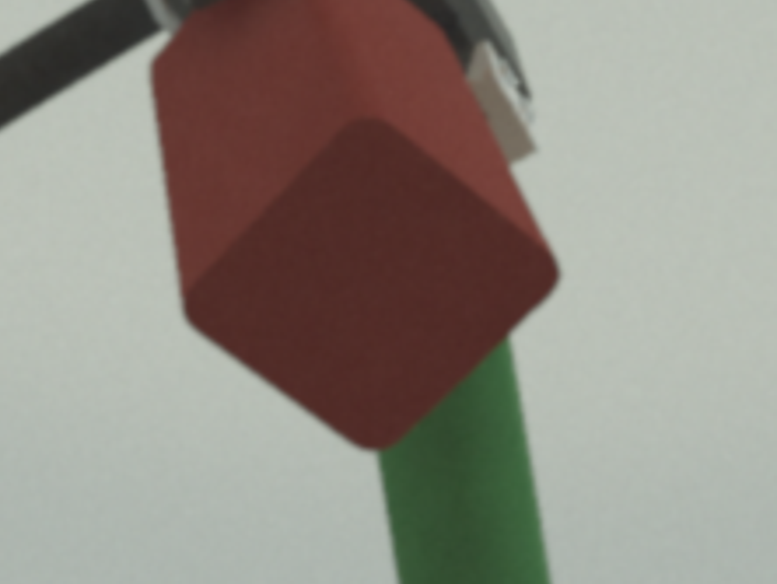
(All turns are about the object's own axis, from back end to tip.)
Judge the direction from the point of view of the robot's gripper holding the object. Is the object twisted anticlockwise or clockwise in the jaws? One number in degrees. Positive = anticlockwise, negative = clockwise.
-18

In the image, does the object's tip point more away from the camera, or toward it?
toward

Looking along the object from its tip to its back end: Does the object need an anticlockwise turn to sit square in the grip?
no
